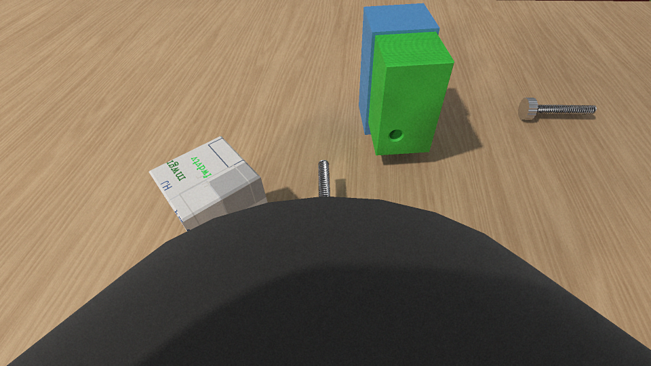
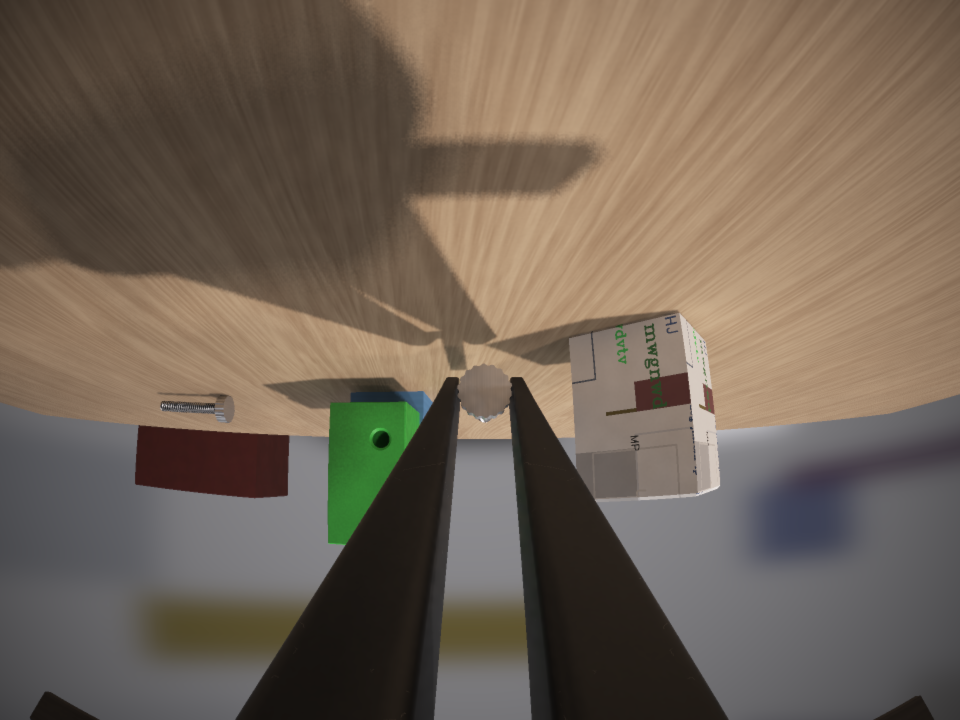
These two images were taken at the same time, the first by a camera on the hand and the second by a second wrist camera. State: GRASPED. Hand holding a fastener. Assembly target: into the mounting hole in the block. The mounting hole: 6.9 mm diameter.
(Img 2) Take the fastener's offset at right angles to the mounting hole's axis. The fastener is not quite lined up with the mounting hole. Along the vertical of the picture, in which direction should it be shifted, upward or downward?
Downward
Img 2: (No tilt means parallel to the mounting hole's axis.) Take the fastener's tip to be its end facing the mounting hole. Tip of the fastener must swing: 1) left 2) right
2
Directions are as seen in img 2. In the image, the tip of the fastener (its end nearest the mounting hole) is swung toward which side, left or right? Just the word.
left
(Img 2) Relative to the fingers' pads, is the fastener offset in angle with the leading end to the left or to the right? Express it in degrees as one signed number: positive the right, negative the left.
0.0
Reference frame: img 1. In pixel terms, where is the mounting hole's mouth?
(396, 135)
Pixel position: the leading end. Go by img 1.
(323, 163)
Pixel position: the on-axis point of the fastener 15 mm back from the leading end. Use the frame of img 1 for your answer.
(324, 184)
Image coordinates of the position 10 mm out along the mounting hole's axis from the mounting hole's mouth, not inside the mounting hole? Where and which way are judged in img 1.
(399, 148)
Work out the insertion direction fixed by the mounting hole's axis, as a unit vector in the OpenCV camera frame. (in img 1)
[-0.06, -0.75, 0.66]
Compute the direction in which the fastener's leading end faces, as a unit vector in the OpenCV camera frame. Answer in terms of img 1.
[-0.02, -0.75, 0.66]
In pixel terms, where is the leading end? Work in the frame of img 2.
(484, 414)
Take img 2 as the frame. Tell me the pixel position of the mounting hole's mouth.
(380, 439)
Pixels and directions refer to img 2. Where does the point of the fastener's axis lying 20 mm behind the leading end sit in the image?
(484, 405)
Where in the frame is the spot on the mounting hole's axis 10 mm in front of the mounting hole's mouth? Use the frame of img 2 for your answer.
(373, 436)
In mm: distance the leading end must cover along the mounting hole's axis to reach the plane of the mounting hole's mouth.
10 mm
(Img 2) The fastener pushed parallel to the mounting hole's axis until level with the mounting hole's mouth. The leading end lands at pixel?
(485, 418)
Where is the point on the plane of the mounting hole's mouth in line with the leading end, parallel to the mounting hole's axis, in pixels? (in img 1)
(322, 150)
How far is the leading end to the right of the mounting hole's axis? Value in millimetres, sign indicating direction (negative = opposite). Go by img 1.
-41
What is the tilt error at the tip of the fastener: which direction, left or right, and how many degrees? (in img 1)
Right, 2.0°
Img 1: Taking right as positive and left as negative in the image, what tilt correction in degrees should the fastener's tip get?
-2.0°
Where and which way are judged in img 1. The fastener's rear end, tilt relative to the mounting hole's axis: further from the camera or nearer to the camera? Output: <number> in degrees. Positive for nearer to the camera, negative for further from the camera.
+0.5
